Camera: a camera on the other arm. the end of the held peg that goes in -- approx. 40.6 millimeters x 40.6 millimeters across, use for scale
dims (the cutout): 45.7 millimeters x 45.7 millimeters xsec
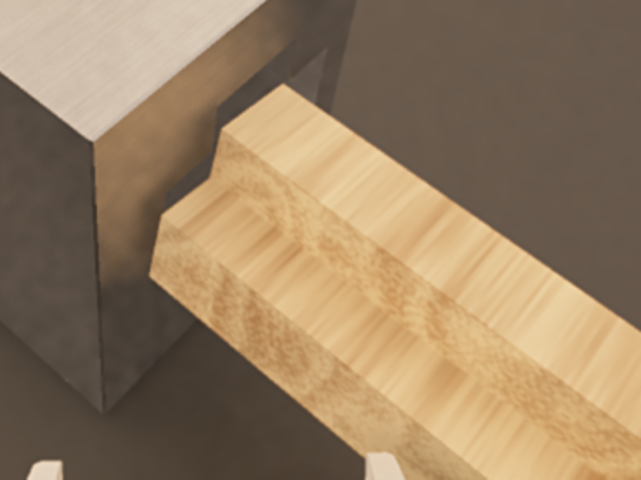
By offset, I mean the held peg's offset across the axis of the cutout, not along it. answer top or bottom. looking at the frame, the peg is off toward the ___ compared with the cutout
bottom
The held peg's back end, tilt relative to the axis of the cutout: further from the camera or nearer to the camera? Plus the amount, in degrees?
0°
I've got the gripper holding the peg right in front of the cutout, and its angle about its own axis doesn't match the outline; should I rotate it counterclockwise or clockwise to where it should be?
Rotate it 9° counterclockwise.
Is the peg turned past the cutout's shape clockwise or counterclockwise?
clockwise
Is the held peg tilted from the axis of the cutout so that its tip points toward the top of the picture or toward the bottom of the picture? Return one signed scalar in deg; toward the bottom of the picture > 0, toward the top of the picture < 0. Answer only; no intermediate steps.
-1
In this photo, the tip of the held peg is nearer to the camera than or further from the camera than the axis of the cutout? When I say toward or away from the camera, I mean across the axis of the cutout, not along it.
Nearer
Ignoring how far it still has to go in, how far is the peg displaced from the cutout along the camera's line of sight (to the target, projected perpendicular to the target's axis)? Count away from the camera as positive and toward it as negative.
-5 mm
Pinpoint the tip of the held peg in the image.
x=232, y=185
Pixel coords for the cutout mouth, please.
x=246, y=150
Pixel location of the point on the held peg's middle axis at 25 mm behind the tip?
x=342, y=269
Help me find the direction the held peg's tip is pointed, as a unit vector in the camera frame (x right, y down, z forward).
[-0.75, -0.53, 0.39]
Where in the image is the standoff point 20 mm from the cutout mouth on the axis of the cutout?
x=332, y=212
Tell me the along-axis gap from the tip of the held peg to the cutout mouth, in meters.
0.003 m
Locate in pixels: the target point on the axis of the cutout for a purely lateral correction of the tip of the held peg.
x=260, y=160
